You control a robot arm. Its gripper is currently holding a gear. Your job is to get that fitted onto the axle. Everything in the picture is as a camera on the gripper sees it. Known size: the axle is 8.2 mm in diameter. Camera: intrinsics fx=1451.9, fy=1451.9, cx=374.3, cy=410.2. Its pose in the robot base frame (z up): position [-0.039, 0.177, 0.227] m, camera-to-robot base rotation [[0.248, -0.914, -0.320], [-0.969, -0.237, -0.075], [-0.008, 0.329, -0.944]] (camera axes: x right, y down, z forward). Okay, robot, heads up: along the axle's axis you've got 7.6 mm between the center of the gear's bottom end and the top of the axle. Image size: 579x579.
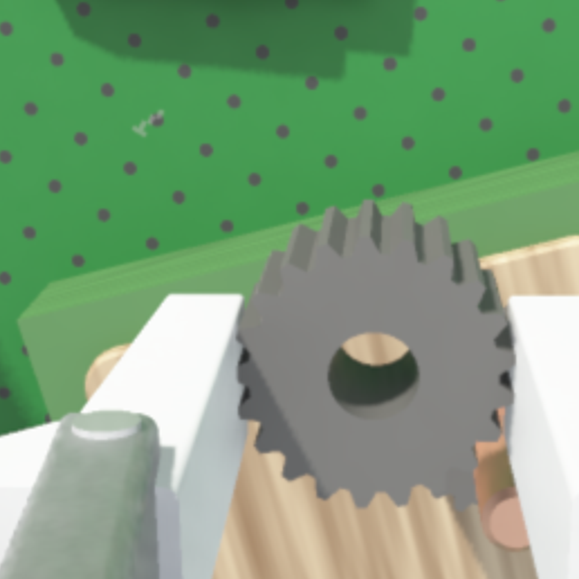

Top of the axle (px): (517, 522)
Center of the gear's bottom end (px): (376, 325)
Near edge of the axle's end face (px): (514, 497)
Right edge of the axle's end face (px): (544, 519)
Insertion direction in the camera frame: [0.01, -0.33, 0.94]
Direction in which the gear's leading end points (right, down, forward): [0.02, -0.33, 0.94]
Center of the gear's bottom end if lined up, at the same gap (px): (523, 550)
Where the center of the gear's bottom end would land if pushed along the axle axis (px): (376, 306)
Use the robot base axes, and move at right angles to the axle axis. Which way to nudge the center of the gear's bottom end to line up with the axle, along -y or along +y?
-y
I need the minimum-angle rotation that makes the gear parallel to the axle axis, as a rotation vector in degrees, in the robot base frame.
[0, 0, 0]
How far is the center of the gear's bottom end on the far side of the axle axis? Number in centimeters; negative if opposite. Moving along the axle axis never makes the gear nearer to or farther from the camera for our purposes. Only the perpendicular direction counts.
-2.7
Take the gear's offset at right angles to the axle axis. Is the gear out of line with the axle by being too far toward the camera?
Yes
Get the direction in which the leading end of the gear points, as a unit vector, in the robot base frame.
[0.00, -0.01, -1.00]
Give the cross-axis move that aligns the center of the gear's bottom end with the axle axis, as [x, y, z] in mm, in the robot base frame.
[-20.6, -21.8, 0.0]
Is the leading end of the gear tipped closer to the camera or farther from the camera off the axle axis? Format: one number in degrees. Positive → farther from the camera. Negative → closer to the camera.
+0.1
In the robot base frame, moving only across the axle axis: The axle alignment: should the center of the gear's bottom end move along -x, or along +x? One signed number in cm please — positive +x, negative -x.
-2.1
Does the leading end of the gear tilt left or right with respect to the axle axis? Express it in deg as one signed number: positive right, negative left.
+0.4
